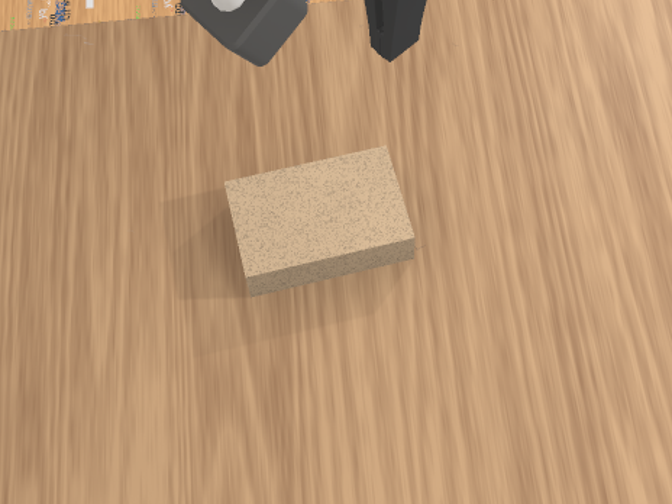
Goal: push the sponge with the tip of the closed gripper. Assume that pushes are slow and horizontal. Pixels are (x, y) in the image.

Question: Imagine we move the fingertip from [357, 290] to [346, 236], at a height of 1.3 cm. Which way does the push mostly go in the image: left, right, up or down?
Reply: up

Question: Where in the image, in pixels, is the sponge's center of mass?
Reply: [319, 220]

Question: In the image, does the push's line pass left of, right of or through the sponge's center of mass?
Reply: Right of it

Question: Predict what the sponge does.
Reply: It slides, and turns counterclockwise by about 20° (seen from above).
